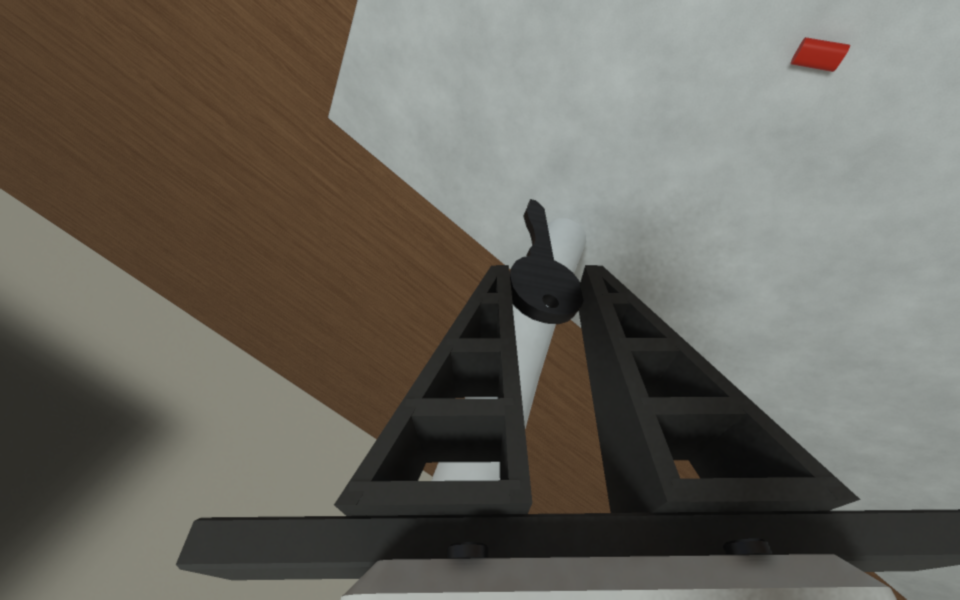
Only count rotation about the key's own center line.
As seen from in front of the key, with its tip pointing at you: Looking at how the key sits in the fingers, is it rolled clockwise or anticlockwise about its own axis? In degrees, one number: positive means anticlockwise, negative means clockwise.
+15
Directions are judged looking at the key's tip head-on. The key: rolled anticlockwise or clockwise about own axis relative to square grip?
Anticlockwise
